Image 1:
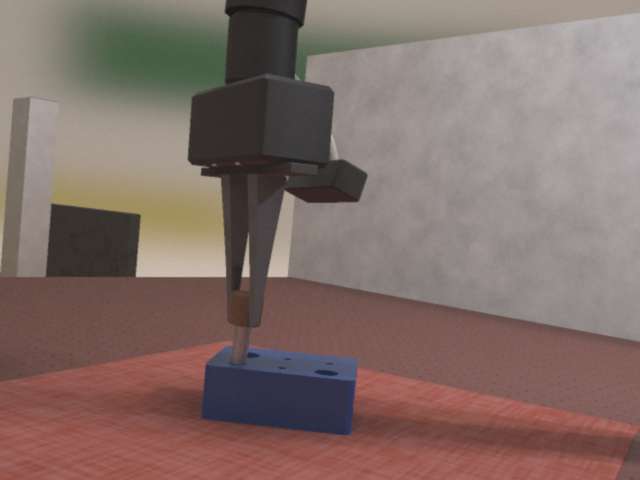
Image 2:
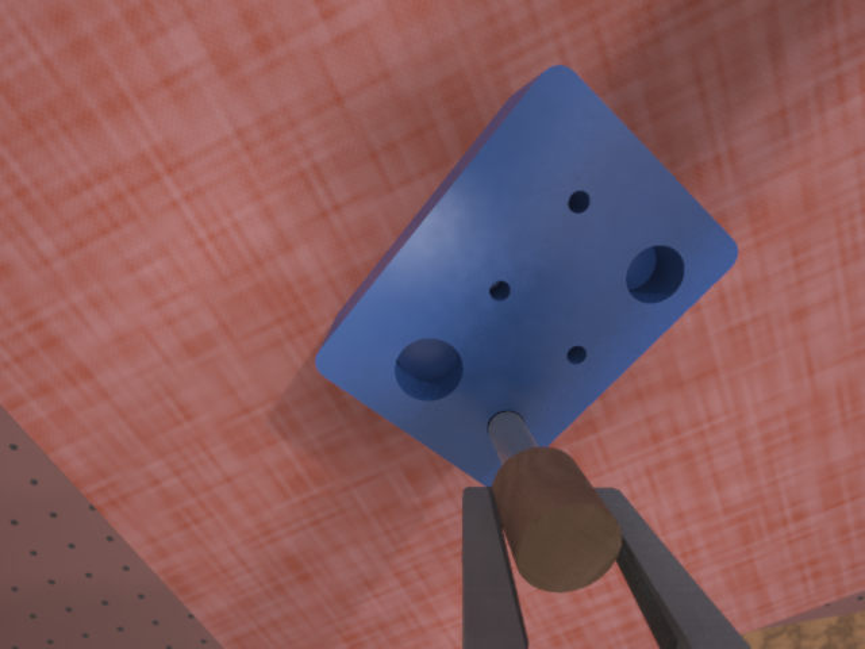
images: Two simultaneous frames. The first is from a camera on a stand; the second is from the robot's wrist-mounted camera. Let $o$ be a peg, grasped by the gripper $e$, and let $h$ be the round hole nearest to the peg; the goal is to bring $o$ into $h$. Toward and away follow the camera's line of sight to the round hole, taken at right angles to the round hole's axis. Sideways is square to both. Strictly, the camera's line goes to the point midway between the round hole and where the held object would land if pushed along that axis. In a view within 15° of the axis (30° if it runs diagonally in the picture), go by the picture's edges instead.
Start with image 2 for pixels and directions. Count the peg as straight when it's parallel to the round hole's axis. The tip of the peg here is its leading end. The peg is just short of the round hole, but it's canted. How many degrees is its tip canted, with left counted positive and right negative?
+4°
